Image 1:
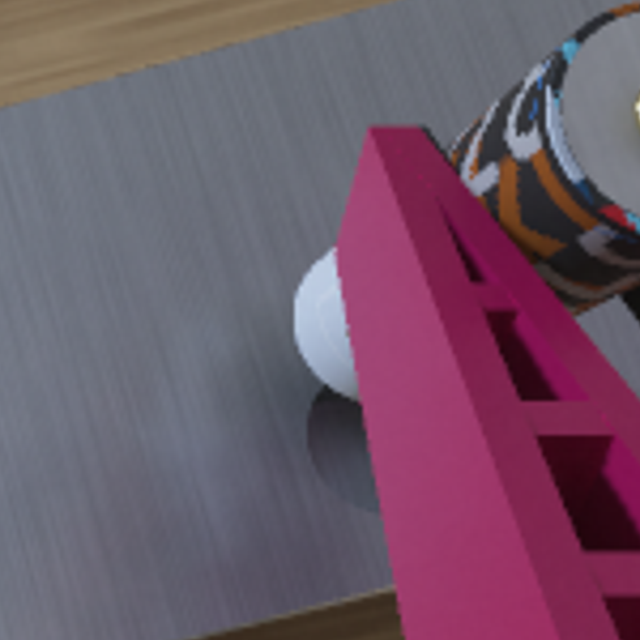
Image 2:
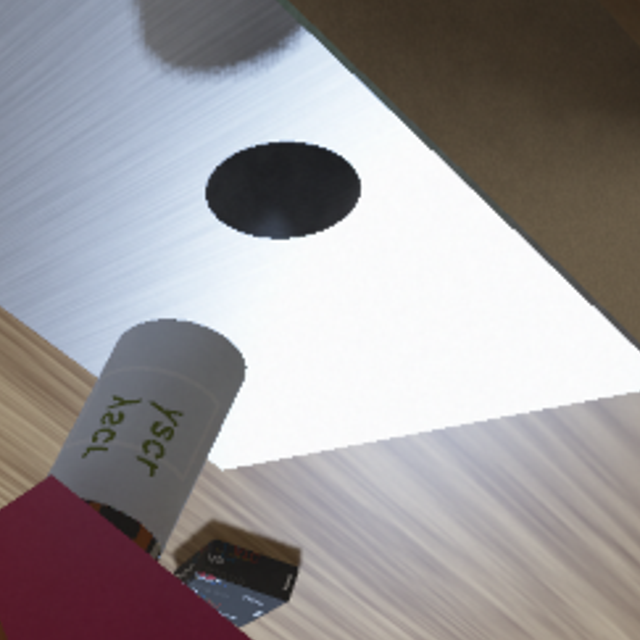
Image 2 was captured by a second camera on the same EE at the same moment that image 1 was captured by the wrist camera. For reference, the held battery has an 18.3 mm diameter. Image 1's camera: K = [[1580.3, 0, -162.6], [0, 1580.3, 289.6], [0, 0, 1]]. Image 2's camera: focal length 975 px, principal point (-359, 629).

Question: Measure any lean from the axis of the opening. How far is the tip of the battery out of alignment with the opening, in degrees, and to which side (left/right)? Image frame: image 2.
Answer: 4 degrees, right

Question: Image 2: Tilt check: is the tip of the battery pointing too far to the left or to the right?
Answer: right

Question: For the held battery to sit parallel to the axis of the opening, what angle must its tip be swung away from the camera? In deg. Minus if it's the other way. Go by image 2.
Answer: -5

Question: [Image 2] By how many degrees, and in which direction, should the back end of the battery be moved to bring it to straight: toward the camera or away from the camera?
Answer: 5°, away from the camera

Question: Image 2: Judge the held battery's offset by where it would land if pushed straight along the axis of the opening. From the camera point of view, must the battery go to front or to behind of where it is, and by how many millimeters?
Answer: To front, 9.6 mm

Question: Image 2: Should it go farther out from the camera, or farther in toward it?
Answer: Farther in toward the camera, 9.6 mm.

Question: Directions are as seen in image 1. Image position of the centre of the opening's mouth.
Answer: (386, 436)

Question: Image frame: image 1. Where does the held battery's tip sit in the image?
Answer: (375, 323)

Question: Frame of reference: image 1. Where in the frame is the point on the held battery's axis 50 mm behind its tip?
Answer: (580, 182)

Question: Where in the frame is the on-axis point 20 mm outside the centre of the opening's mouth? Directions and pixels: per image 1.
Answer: (425, 410)

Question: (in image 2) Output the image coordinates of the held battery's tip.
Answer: (179, 360)

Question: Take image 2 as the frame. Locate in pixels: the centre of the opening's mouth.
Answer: (280, 193)

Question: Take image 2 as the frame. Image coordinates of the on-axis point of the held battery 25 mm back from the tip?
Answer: (111, 496)

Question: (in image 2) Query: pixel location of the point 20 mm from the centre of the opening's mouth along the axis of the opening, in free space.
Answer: (235, 312)

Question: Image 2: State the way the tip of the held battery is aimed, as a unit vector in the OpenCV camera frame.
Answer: [0.51, -0.84, 0.22]

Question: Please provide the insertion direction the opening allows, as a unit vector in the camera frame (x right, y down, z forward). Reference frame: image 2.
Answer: [0.42, -0.90, 0.16]

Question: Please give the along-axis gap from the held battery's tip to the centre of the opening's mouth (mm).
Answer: 22.8 mm

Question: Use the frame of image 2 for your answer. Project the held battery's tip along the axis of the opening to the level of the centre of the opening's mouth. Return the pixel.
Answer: (228, 233)

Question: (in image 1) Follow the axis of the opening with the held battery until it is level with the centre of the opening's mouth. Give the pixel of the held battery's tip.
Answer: (337, 363)

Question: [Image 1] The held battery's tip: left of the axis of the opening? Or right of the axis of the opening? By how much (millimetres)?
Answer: Left, 5.2 mm

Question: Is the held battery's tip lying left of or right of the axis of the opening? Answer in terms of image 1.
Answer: Left
